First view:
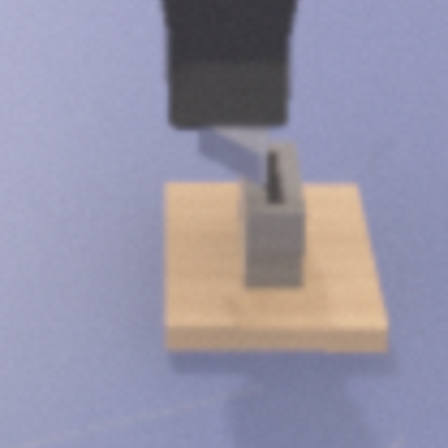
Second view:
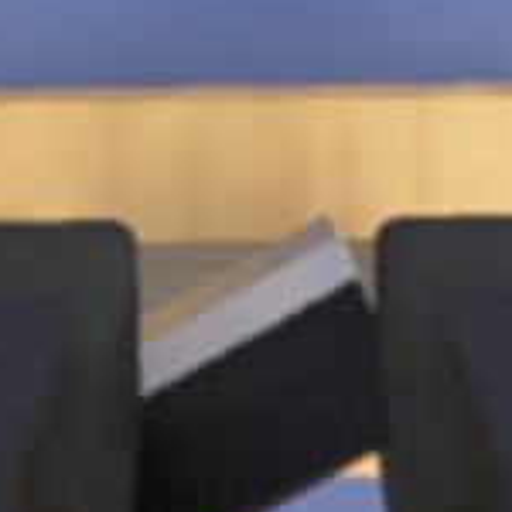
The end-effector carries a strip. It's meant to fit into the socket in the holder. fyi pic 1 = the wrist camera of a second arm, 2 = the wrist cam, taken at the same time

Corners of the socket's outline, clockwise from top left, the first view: (261,150), (276,150), (283,204), (267,203)
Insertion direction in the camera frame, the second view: [-0.02, -0.20, 0.98]
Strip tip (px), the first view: (231,168)
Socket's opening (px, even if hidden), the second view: (220,356)
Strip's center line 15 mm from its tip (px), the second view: (250,389)

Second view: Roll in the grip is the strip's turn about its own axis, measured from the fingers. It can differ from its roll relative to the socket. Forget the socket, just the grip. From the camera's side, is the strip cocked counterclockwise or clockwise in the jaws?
counterclockwise

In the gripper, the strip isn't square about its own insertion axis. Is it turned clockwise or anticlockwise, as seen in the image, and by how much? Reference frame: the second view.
anticlockwise, 28°

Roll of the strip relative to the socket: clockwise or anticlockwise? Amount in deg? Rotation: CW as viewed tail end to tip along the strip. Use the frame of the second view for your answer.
28° anticlockwise

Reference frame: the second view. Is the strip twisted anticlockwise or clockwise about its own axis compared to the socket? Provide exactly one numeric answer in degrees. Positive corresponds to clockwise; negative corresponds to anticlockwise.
-28
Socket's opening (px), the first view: (272,176)

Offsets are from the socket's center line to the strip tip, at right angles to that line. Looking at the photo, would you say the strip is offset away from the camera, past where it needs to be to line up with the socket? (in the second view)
No

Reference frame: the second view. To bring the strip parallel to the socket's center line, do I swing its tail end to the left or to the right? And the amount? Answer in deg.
7° left
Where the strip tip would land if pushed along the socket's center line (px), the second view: (219,276)
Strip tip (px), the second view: (219,283)
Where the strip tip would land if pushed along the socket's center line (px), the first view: (231,175)
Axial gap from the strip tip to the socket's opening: 1.0 mm
